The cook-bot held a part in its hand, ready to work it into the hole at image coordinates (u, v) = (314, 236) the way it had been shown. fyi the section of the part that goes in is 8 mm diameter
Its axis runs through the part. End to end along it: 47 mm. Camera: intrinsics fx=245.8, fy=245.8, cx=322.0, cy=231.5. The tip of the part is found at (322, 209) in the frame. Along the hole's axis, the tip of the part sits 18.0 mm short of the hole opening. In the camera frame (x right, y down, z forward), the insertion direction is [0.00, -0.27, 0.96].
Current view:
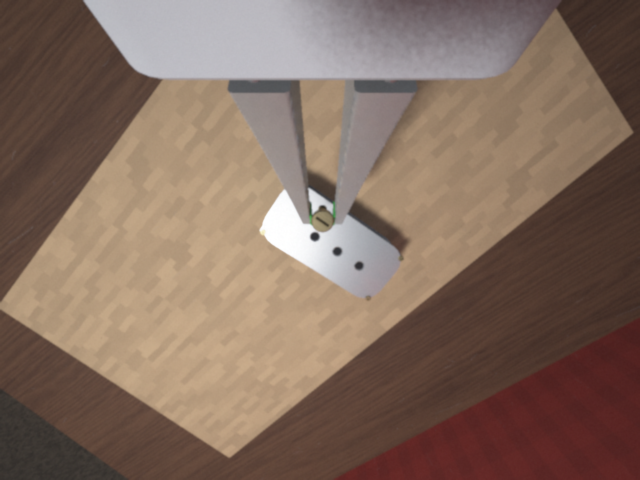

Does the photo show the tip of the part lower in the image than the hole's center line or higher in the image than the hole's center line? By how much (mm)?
29.7 mm higher

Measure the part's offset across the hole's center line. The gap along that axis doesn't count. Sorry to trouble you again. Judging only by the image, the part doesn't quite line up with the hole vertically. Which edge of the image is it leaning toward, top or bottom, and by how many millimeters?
Top, 29.7 mm

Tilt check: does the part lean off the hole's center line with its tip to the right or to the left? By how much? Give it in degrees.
0°
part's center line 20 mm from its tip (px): (322, 213)
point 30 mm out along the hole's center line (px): (313, 246)
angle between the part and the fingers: 37°
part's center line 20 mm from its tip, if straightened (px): (322, 213)
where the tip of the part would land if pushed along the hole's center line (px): (322, 205)
